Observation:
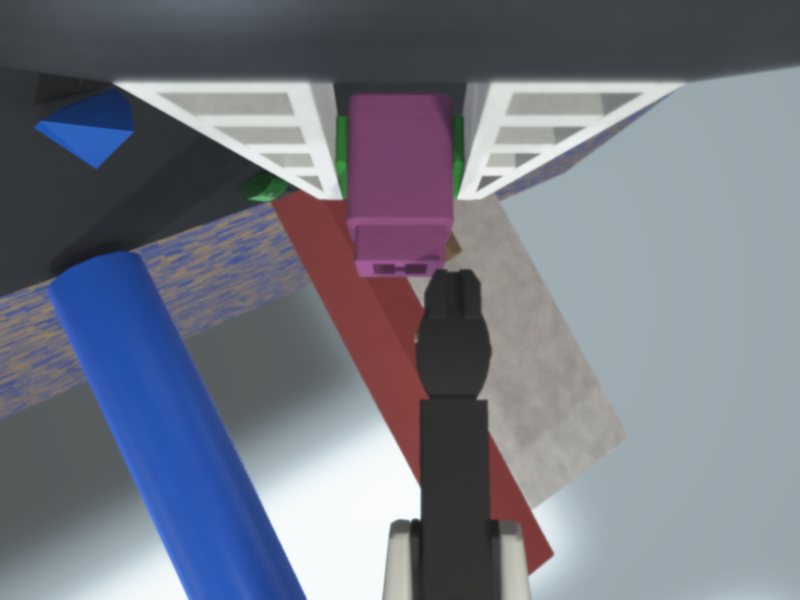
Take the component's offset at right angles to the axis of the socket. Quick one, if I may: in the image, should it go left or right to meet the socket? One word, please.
left

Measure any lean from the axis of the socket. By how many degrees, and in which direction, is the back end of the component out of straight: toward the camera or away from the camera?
2.2°, toward the camera

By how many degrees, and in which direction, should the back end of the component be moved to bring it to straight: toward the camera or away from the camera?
2.2°, away from the camera

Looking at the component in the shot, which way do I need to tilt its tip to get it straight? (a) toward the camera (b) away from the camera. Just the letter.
a

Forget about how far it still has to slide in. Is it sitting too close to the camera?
Yes

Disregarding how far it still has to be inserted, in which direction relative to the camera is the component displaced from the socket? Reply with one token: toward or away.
toward

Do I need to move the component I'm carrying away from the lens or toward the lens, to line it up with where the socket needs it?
I need to move it away from the lens.
